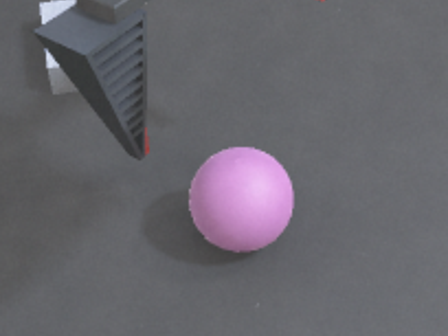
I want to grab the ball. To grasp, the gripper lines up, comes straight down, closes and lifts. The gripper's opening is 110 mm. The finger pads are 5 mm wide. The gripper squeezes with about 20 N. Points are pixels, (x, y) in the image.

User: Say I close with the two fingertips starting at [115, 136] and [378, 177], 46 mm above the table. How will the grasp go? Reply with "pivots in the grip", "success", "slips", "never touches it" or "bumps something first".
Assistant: never touches it
